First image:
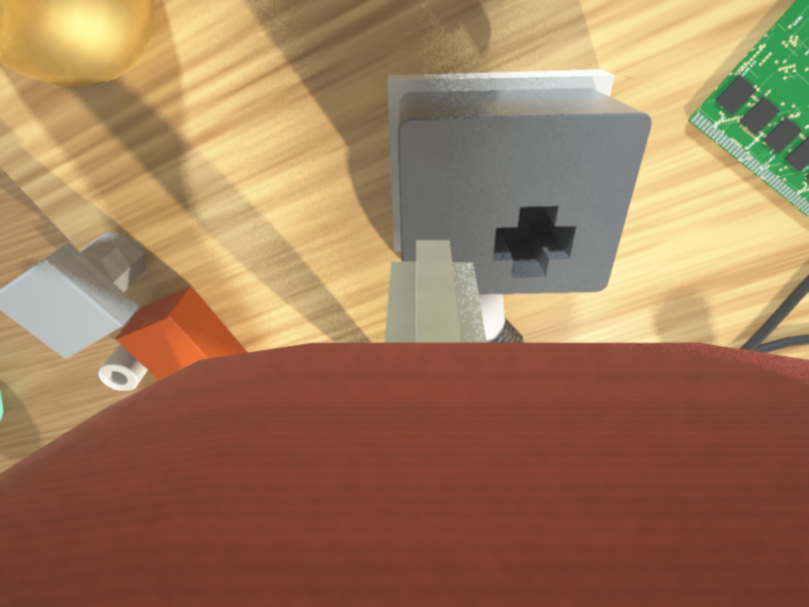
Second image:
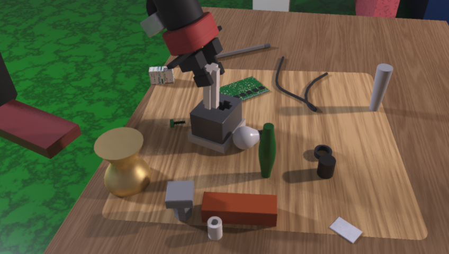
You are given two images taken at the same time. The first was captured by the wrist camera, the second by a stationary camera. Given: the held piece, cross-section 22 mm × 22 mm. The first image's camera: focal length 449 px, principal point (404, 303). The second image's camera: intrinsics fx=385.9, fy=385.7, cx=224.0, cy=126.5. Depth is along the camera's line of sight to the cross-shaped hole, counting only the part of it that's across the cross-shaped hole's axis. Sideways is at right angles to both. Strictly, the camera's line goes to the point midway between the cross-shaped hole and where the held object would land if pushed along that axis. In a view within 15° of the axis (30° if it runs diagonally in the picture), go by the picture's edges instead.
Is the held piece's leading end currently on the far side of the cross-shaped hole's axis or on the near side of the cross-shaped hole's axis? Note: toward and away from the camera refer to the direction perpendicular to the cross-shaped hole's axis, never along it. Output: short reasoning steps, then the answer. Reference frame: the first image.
The first image: tip at (431, 275), cross-shaped hole at (533, 243)
The second image: tip at (211, 104), cross-shaped hole at (223, 105)
Let g be the gap along the axis, d the offset away from the first image's camera, and s the offset to the right in the first image
s ≈ -31.0 mm
In the first image it looks -5.3 mm out along the axis: 0.51 g + 0.84 d + 0.17 s = -5.3
In the second image it looks 1.7 mm out along the axis: 0.8 g - 0.1 d + 0.59 s = 1.7
Solving: g = 23.2 mm, d = -14.1 mm
Answer: near side
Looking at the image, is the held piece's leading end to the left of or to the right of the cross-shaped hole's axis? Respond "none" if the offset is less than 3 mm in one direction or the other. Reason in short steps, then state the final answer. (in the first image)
Tip at (431, 275), cross-shaped hole at (533, 243)
Gap along the axis ≈ 22.9 mm
Pushed straight in, it lands at (427, 238)
Its miss has a component of 99.3 px left
Scale that way ≈ 3.21 px/mm
Offset = 99.3 / 3.21 = 30.9 mm
Answer: left
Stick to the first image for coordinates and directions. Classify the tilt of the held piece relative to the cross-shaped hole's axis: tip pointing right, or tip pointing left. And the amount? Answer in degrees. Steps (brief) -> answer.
Tip at (431, 275)
20 mm back along its center line: (433, 323)
If it were straight, that would be at (435, 317)
The difference has a component of 4.0 px left
At about 4.14 px/mm, that's 4.0 / 4.14 = 1.0 mm
Its back end leans asin(1.0 / 20) = 3° that way, so its tip points right
Answer: right, 3°
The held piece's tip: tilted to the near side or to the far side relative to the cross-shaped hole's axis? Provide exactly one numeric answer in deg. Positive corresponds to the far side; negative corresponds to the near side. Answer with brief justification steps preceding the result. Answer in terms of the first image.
If it were straight, the held piece would be seen about 31° from end-on
It's seen about 35° from end-on
Its back end leans 35 - 31 = 4° to the far side, so its tip points to the near side
Answer: -4
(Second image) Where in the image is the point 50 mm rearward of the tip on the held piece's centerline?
(211, 76)
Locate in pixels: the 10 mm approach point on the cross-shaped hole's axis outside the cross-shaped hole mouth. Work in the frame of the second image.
(223, 100)
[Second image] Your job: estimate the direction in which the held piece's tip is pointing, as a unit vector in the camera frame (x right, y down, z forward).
[-0.03, 0.73, 0.68]
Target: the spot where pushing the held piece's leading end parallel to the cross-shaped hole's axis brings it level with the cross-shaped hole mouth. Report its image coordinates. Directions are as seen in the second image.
(211, 116)
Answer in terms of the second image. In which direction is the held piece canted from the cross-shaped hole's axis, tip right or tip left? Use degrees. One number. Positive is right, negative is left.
-3
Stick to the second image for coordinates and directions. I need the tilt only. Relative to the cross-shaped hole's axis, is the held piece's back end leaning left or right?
right
